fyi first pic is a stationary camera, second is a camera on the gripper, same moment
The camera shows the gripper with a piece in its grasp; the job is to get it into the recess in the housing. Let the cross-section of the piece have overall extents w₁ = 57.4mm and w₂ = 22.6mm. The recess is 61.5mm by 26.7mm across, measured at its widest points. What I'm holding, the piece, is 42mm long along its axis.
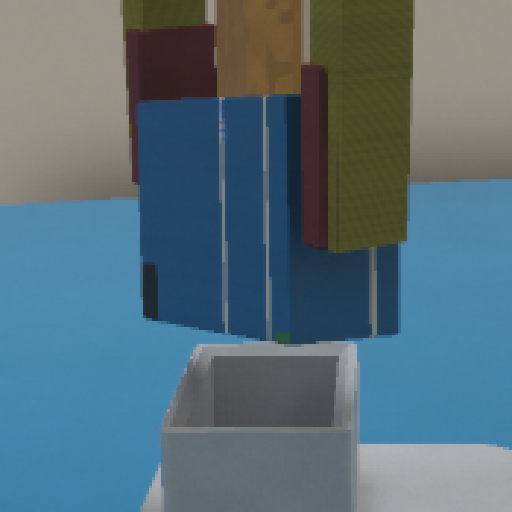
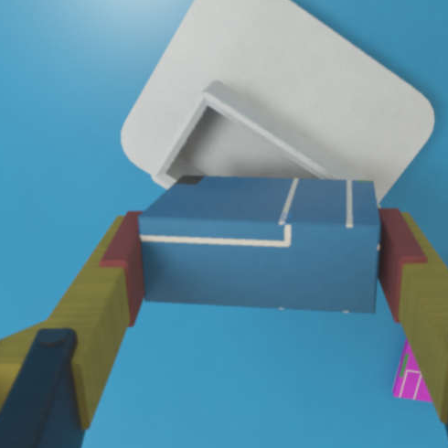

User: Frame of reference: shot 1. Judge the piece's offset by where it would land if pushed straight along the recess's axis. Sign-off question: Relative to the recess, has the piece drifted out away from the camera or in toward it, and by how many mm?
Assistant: In toward the camera, 4.3 mm

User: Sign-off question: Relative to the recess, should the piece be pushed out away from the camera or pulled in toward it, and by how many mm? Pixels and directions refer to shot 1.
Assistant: Out away from the camera, 4.3 mm

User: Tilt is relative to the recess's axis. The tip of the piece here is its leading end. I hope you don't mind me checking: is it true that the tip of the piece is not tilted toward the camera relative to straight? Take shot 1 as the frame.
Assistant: No

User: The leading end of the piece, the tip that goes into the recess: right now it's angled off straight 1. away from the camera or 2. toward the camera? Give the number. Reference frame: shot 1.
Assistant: 2
